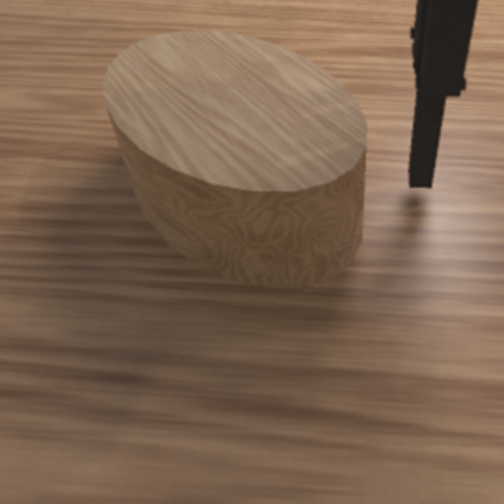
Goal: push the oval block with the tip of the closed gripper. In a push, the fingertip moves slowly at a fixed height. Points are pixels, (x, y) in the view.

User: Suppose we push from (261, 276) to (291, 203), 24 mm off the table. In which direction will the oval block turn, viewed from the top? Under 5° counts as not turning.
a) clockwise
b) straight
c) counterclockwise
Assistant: c
